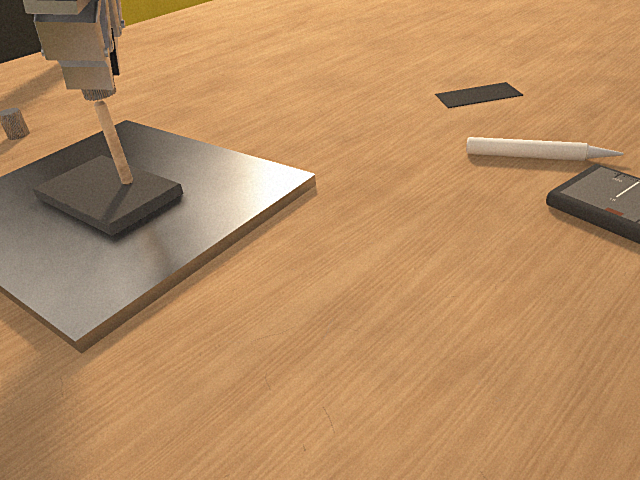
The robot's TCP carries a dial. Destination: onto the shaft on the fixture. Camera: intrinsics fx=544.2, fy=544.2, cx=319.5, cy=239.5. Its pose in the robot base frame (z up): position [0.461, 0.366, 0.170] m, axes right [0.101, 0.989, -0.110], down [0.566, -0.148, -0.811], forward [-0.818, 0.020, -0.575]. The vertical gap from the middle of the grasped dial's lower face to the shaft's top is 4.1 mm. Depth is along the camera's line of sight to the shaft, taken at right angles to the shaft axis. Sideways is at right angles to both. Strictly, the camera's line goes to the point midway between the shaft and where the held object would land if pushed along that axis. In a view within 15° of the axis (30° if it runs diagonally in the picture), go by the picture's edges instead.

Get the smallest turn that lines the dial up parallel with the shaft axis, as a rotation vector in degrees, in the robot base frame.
[0, -3, 0]
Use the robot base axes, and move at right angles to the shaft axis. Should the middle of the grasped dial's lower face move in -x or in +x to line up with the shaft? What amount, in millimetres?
0.1 mm +x
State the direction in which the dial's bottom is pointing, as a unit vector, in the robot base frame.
[-0.05, 0.00, -1.00]
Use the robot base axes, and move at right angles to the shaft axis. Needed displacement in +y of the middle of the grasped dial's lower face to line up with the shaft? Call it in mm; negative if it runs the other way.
-2.3
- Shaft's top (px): [99, 101]
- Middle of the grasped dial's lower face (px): [100, 94]
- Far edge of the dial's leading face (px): [98, 89]
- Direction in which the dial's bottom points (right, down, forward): [0.10, 0.78, 0.62]
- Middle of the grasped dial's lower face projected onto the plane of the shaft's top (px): [103, 101]
